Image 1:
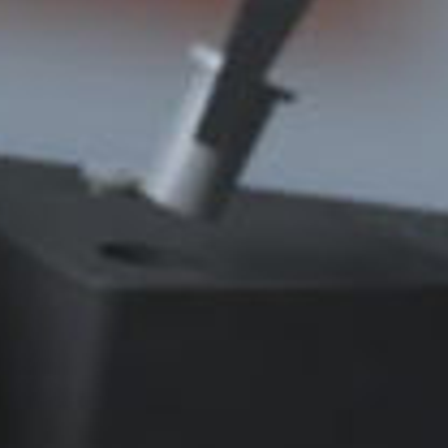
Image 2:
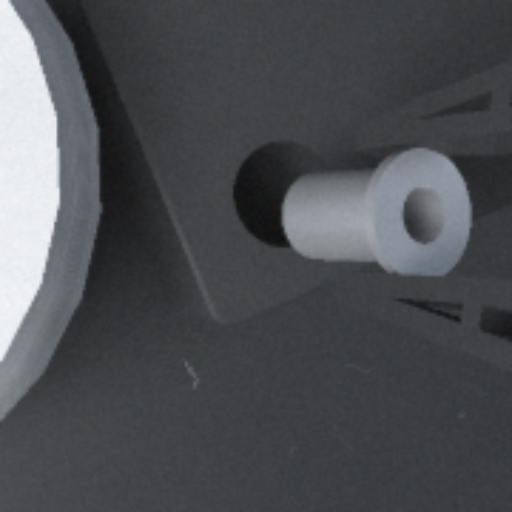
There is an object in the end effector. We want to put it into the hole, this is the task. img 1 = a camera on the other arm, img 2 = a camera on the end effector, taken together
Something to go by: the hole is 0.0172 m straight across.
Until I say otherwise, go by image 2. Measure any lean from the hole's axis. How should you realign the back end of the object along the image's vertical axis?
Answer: Tilt it up
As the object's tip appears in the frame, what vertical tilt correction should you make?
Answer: Tip tilted down
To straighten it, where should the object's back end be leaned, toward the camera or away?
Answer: It should be leaned toward the camera.
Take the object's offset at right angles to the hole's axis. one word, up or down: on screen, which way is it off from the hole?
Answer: down
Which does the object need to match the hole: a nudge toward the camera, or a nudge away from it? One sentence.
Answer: It needs a nudge toward the camera.
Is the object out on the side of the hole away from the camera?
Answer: Yes
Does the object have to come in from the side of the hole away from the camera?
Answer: Yes
